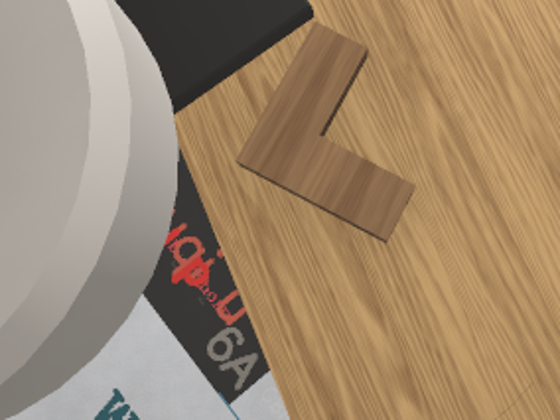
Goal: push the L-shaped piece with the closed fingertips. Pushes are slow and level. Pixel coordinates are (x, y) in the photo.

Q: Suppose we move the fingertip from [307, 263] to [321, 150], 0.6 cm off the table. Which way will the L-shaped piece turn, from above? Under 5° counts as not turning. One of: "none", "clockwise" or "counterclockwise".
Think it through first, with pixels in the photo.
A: In the photo, it goes mostly up.
The center of mass is at [323, 139].
The push's line passes through the center of mass.
Pushing up, through the center of mass, slides it with almost no turn.
Answer: none
